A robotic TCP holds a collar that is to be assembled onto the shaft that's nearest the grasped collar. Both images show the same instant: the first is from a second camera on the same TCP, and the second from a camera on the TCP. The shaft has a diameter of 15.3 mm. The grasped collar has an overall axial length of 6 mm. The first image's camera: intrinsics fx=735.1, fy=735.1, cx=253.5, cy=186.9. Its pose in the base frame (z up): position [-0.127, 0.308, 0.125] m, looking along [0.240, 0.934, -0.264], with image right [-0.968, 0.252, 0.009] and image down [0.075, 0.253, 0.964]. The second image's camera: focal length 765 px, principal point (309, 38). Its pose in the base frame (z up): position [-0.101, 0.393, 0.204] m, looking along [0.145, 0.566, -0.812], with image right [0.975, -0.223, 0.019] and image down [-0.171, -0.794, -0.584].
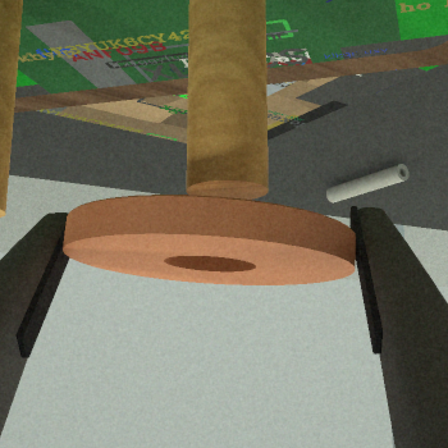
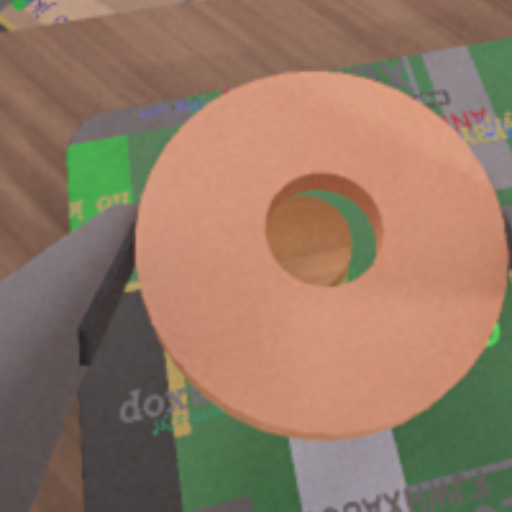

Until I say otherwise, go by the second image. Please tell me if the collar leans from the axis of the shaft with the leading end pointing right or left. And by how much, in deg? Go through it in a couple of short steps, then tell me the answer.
Leading end at (320, 242)
10 mm back along its center line: (327, 215)
If it were straight, that would be at (322, 215)
The difference has a component of 5.0 px right
At about 7.53 px/mm, that's 5.0 / 7.53 = 0.7 mm
Its tail end leans asin(0.7 / 10) = 4° that way, so its leading end points left
Answer: left, 4°

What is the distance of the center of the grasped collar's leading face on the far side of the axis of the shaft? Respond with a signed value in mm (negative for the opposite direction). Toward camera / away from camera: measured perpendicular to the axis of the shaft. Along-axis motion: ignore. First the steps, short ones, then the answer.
The second image: leading end at (320, 242), shaft at (302, 242)
The first image: leading end at (212, 231), shaft at (227, 191)
Let g be the gap along the axis, d the offset away from the second image's camera, and s the offset to the right in the second image
s ≈ 2.6 mm
In the second image it looks 0.0 mm out along the axis: 0.35 g + 0.93 d - 0.03 s = 0.0
In the first image it looks 7.1 mm out along the axis: 0.97 g + 0.26 d = 7.1
Solving: g = 8.1 mm, d = -3.0 mm
Answer: -3.0

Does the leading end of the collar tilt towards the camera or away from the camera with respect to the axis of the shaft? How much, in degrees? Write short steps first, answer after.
If it were straight, the collar would be seen about 21° from end-on
It's seen about 21° from end-on
Its tail end leans 21 - 21 = 0°
Answer: 0°
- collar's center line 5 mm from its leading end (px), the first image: (210, 258)
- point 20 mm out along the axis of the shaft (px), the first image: (227, 299)
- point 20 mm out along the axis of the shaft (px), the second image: (304, 187)
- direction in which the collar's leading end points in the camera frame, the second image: [-0.08, 0.58, 0.81]
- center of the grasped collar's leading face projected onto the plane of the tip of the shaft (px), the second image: (318, 262)
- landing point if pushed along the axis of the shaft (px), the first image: (212, 187)

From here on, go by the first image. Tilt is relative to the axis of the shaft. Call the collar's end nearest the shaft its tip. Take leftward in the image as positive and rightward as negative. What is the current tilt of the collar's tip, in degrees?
-4°

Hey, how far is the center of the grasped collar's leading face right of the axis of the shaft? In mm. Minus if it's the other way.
-2.7
